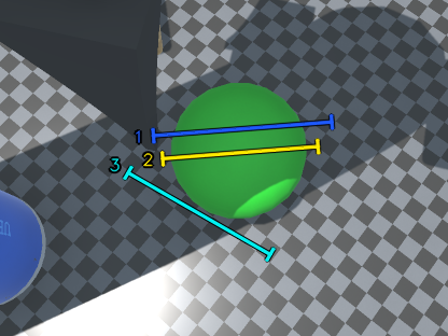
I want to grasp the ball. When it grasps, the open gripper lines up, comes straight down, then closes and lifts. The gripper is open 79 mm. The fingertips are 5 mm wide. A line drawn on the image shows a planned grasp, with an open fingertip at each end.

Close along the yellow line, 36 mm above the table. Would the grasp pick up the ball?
Yes.
